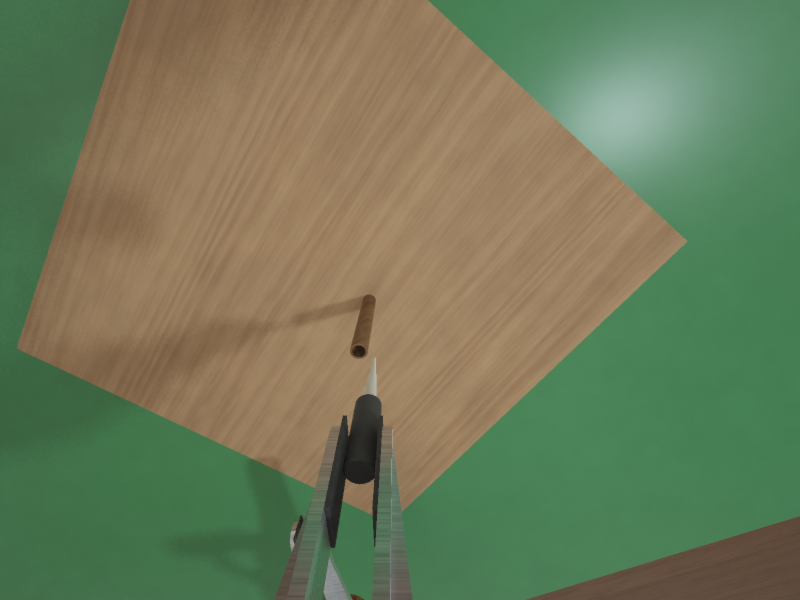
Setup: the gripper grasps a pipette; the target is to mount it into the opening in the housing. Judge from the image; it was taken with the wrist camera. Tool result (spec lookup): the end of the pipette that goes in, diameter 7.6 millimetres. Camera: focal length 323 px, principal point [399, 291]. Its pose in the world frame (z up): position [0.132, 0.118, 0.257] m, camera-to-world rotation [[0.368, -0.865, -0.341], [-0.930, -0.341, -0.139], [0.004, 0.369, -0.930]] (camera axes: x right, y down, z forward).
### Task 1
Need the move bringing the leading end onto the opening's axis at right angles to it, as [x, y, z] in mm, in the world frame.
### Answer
[-4.3, 9.7, 0.0]
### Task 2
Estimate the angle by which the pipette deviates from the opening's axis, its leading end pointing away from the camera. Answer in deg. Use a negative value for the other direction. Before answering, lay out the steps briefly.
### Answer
Leading end at [374, 358]
50 mm back along its center line: [367, 412]
If it were straight, that would be at [367, 419]
The difference has a component of 7.5 px nearer to the camera
At about 1.72 px/mm, that's 7.5 / 1.72 = 4.4 mm
Its rear end leans asin(4.4 / 50) = 5° that way, so its leading end points further from the camera
Answer: +5
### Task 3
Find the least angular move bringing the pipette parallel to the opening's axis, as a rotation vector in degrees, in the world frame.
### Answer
[2, -5, 0]
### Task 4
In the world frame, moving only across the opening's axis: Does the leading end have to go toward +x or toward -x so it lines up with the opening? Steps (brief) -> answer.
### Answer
Move to the right ≈ -10.4 mm, along [0.20, -0.98, 0.00]
Move further from the camera ≈ 2.3 mm, along [-0.98, -0.20, 0.00]
x: -10.4 × 0.2 + 2.3 × -0.98 = -4.3 mm
Answer: -x
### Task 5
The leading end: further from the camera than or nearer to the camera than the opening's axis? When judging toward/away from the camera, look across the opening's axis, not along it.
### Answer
Nearer
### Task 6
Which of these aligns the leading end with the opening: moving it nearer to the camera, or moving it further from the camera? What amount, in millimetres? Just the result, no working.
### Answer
2.3 mm further
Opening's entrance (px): [358, 351]
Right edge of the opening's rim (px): [365, 352]
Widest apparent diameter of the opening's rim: 14 px
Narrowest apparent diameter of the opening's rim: 12 px
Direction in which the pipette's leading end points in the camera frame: [-0.01, -0.29, 0.96]
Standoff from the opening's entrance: 9.0 mm
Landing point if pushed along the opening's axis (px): [375, 350]
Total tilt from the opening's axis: 5°
